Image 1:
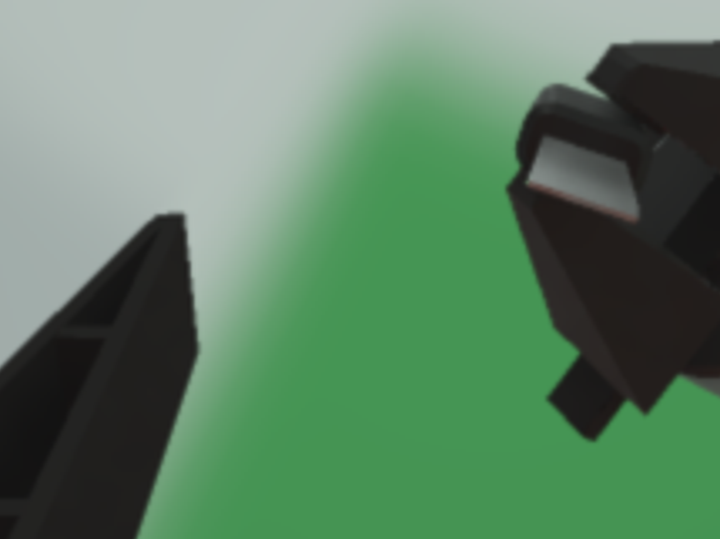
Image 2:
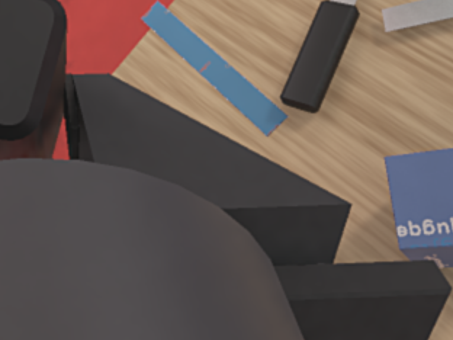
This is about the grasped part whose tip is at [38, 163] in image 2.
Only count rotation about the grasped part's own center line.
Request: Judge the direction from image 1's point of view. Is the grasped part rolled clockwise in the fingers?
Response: No

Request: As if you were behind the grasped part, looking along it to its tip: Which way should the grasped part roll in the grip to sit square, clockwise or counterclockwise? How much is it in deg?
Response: 17 deg counterclockwise

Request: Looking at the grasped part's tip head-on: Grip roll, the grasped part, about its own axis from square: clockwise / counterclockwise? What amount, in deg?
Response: 17 deg counterclockwise

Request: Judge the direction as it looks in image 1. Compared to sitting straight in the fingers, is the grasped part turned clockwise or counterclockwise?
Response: Counterclockwise
